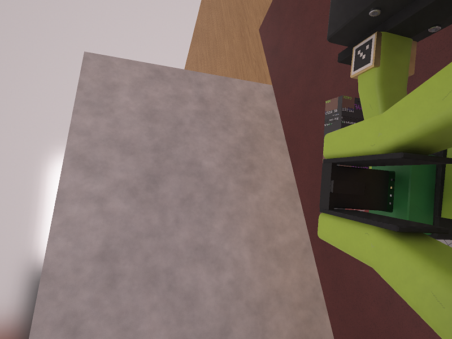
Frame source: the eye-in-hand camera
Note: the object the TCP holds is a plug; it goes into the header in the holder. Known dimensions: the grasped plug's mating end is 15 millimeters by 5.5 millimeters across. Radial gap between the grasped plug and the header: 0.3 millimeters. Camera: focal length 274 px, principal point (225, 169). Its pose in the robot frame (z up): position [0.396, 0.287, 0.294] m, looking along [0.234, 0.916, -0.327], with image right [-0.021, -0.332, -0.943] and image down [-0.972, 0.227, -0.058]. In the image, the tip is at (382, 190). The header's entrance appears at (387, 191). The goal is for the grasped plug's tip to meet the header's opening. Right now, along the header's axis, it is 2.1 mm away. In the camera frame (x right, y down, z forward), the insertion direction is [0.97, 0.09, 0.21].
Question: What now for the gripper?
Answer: It's lined up and straight, so slide it straight in.
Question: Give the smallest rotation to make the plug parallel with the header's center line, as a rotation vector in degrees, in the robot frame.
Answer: [0, 0, 0]
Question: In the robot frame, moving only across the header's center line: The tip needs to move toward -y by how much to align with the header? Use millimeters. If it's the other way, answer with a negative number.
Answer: 0.0
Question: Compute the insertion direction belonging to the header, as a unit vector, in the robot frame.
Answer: [-0.06, -0.11, -0.99]
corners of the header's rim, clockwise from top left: (382, 170), (395, 170), (392, 213), (380, 210)
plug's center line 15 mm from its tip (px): (348, 187)
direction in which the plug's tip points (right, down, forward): [0.97, 0.09, 0.21]
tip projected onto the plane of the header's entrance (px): (387, 190)
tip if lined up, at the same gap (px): (382, 190)
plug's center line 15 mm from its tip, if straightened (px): (348, 187)
